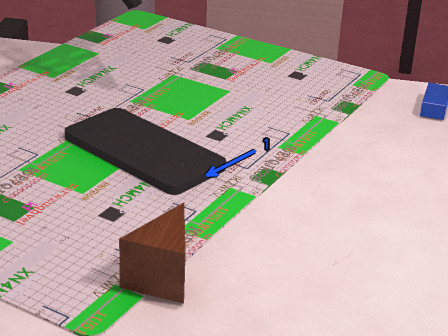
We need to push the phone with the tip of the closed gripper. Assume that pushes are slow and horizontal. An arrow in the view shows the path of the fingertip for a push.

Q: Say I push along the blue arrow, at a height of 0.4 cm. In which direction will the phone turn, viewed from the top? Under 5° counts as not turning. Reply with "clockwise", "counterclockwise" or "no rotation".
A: clockwise
